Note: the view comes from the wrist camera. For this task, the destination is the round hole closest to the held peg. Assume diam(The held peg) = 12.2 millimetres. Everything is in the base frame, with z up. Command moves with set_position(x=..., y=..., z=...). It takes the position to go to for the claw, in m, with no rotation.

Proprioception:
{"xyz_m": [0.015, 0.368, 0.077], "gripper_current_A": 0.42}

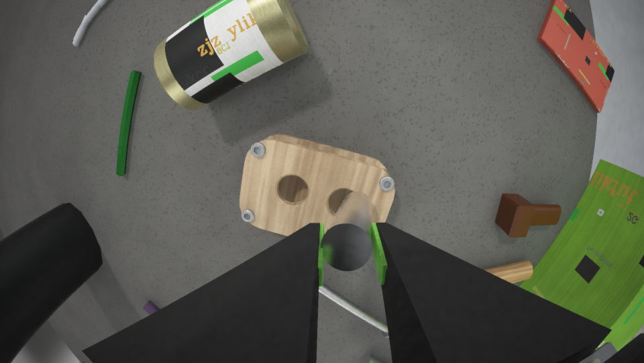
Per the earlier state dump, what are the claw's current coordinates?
[0.015, 0.368, 0.077]
